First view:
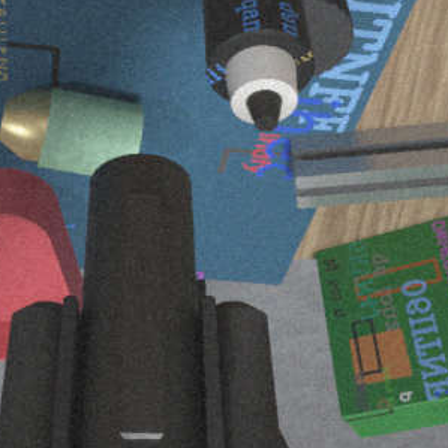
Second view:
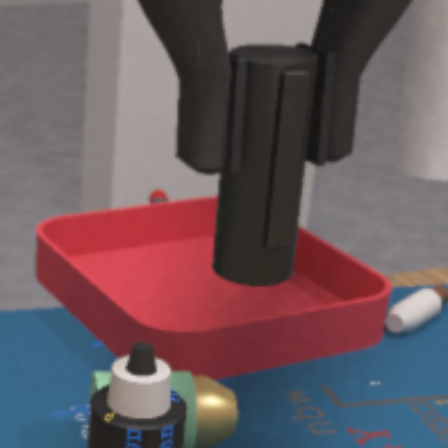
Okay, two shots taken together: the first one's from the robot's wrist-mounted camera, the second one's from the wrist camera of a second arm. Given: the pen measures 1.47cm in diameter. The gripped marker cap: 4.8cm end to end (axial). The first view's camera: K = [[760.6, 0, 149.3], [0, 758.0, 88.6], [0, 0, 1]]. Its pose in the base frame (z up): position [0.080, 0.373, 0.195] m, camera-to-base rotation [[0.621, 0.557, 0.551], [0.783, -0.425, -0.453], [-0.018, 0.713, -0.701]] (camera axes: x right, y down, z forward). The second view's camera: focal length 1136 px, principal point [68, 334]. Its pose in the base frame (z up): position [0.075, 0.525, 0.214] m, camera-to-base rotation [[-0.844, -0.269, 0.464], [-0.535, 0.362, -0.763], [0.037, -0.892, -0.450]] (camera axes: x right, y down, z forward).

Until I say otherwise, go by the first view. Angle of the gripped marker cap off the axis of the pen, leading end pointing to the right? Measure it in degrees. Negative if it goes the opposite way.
-1
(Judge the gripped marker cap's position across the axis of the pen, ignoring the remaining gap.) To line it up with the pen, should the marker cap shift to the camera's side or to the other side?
the other side
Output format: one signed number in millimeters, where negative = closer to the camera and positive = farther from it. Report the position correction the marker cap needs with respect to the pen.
4.6
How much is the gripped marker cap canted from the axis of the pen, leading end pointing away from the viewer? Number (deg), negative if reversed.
0
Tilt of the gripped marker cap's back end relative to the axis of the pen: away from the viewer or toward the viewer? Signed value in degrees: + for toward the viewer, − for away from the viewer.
0
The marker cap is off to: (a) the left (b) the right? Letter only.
a
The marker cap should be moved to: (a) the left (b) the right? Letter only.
b
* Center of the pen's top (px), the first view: [266, 124]
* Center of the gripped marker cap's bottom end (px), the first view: [140, 184]
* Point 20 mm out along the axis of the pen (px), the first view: [276, 208]
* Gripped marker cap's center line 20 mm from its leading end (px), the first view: [139, 285]
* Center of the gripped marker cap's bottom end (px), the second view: [252, 270]
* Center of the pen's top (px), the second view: [143, 346]
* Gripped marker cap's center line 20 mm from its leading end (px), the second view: [260, 185]
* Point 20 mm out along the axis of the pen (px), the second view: [149, 264]
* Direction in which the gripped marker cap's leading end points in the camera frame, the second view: [-0.02, 0.89, 0.46]
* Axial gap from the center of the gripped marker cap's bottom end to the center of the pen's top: 17.2 mm
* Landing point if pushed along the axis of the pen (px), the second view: [243, 338]
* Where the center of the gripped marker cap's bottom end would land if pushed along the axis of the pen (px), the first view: [142, 113]
